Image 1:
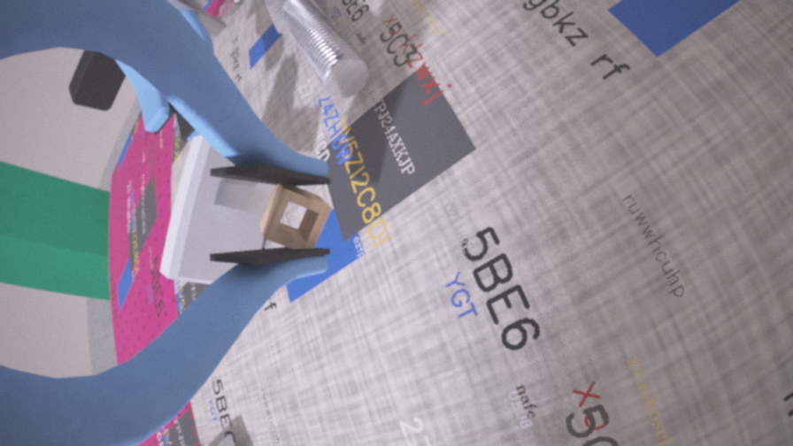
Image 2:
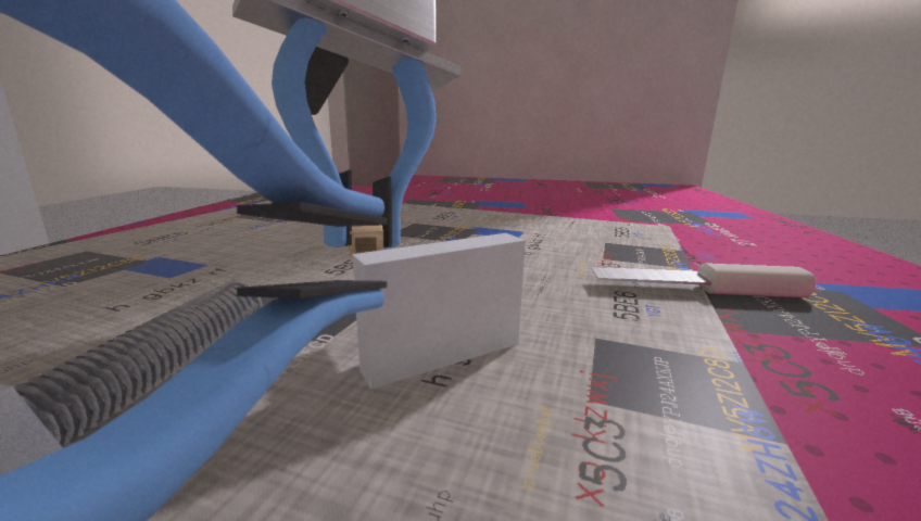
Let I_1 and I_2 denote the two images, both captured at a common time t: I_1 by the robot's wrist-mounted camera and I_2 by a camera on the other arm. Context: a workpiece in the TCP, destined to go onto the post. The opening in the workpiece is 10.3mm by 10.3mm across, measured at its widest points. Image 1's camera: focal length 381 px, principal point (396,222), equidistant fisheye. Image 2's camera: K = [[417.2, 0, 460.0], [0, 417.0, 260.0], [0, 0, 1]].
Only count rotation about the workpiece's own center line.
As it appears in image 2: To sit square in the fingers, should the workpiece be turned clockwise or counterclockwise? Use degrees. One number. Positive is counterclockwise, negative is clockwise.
-20
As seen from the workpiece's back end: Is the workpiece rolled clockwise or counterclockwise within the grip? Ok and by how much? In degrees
clockwise, 20°
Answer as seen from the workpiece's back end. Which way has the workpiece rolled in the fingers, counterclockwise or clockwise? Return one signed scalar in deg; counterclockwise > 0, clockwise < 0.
-20
